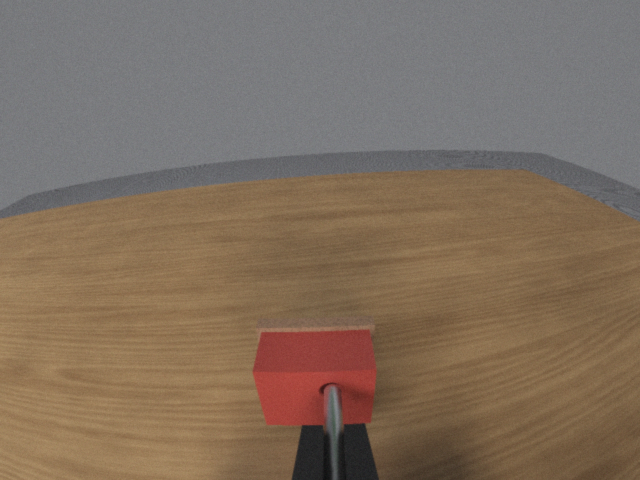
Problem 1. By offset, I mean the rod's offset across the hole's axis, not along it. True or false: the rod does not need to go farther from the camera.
False

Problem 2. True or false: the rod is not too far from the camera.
True

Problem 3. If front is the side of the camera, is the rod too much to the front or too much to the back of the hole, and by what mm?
Too much to the front, 4 mm.
